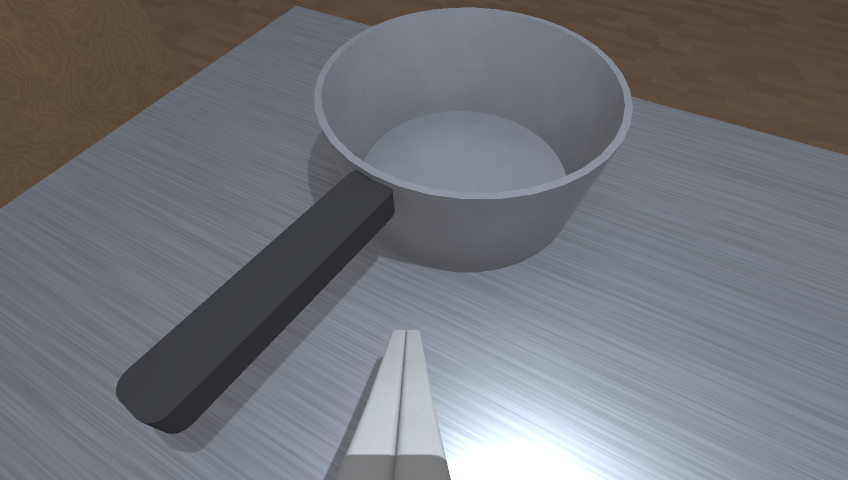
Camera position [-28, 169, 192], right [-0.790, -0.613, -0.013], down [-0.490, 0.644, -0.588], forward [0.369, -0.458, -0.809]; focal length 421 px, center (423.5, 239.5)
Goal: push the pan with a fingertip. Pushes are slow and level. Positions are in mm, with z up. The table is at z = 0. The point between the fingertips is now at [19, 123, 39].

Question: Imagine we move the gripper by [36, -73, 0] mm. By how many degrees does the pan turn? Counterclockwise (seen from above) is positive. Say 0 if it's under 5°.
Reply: 0
